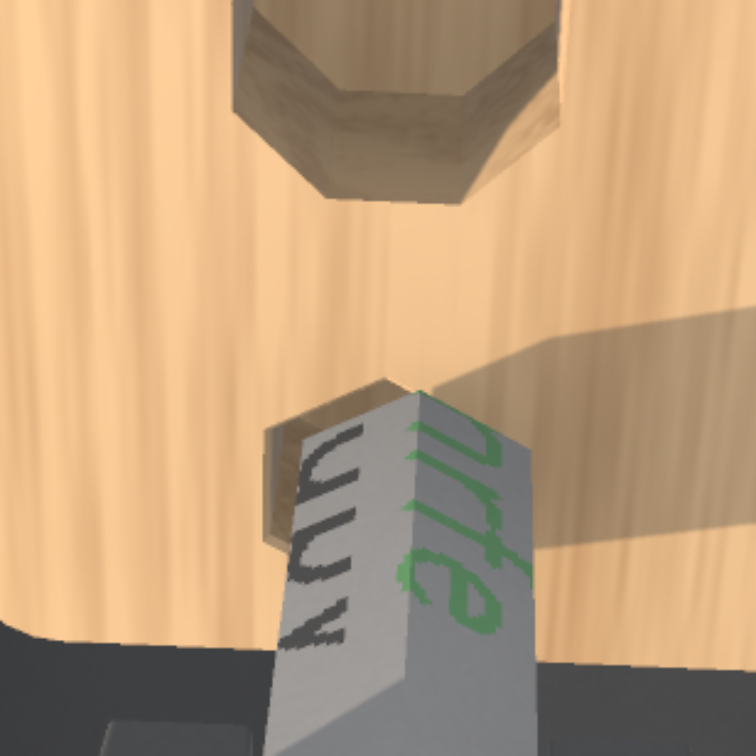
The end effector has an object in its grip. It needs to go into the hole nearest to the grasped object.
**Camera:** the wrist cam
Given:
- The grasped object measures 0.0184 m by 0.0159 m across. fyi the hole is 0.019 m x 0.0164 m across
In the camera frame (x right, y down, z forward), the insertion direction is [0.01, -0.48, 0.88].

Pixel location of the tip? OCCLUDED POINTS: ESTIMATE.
[415, 498]
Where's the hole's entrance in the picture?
[382, 491]
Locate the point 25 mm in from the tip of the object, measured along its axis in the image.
[402, 742]
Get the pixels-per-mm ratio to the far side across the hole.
11.1
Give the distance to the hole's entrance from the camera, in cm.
17.1 cm
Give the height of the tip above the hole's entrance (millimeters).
4.2 mm
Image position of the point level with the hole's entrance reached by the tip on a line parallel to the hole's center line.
[416, 463]
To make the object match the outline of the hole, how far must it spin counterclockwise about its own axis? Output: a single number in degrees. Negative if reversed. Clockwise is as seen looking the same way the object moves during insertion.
0
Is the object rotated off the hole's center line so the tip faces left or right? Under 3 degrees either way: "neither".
neither
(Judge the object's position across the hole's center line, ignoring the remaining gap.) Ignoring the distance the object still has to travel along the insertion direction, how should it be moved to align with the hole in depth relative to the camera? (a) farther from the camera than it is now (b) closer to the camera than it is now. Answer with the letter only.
a
